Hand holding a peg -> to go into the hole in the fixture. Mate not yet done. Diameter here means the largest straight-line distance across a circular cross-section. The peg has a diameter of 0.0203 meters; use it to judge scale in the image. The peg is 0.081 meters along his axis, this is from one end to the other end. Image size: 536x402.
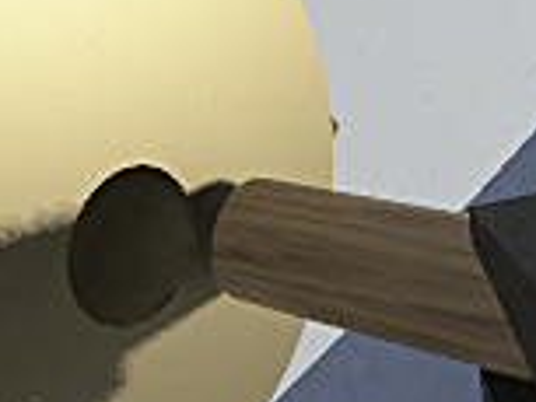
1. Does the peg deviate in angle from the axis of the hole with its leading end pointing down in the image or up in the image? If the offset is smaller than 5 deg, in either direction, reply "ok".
ok
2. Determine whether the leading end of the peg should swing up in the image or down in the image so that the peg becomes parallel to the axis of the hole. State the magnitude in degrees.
2 deg up
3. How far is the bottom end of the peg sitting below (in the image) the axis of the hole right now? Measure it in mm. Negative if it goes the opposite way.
-6.6
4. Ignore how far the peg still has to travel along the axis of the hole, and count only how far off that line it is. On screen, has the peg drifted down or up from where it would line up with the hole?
Up
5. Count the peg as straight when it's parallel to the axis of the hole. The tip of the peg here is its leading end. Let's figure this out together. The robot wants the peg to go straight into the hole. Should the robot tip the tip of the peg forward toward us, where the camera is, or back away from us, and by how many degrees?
Back away from us, 2 degrees.
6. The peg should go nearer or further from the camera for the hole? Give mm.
Nearer, 19.3 mm.
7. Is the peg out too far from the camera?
Yes
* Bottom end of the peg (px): (253, 239)
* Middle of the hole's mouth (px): (134, 247)
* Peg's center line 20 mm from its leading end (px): (355, 262)
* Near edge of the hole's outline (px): (71, 230)
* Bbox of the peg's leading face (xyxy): [211, 177, 292, 299]
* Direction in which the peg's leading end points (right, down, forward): [-0.70, -0.12, 0.70]
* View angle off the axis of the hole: 43 deg
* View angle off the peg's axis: 52 deg
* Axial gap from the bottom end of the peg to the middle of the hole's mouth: 5.9 mm
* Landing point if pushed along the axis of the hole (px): (227, 232)
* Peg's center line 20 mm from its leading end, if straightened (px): (351, 265)
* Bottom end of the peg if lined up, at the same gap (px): (160, 256)
